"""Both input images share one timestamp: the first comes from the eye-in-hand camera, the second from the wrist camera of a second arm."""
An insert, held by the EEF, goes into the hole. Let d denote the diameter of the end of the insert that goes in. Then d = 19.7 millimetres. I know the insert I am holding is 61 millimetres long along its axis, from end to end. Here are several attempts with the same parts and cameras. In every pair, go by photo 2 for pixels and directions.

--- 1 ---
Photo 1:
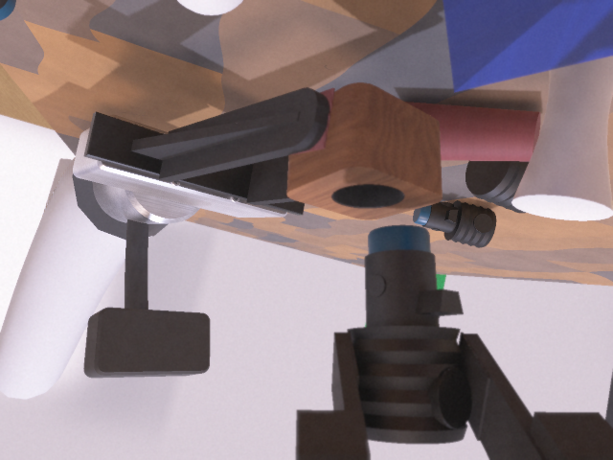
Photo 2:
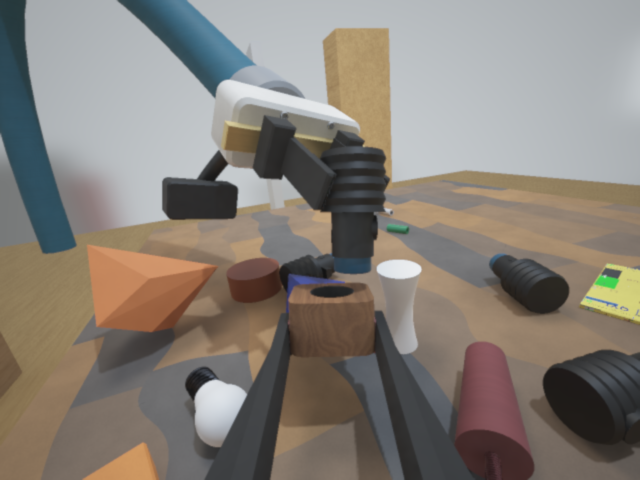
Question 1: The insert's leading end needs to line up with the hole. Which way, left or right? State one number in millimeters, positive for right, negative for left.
-11
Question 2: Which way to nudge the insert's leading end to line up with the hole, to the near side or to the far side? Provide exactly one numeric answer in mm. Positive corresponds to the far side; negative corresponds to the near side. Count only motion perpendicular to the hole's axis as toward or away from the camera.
-3
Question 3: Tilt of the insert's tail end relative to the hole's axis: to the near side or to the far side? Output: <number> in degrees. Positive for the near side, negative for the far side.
-1
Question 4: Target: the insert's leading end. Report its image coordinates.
(352, 270)

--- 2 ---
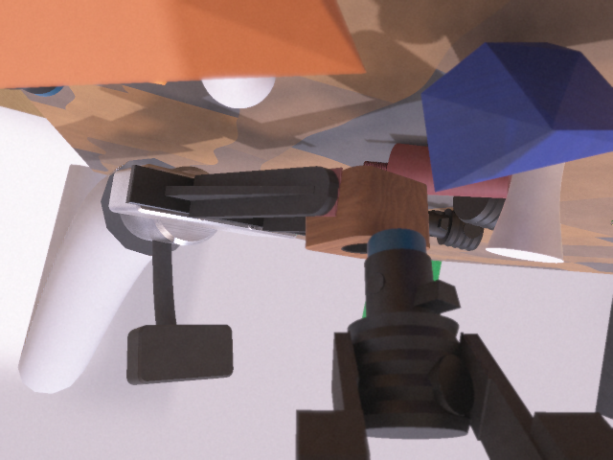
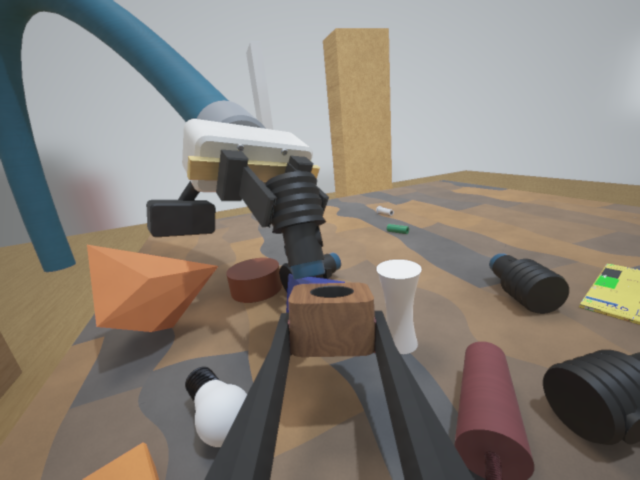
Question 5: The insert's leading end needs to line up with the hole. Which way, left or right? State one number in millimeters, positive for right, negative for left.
12
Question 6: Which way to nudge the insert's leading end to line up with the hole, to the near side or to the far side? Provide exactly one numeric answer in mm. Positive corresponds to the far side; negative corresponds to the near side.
-25
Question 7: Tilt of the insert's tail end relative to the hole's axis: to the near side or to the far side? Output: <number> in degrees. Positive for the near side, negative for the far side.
-12
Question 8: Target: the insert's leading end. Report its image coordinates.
(309, 276)

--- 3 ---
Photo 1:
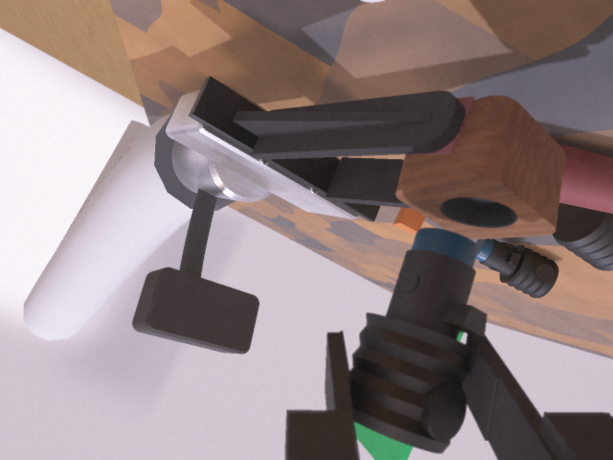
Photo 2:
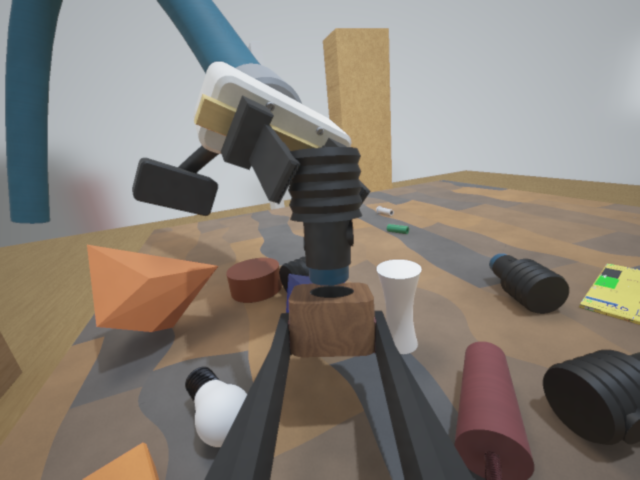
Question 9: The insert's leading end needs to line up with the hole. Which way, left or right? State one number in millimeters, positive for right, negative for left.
1
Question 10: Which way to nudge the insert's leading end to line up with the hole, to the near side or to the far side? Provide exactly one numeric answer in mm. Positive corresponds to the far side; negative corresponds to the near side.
8
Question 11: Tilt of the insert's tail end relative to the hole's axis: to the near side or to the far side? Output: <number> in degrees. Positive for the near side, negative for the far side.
6
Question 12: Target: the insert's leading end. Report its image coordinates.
(329, 278)
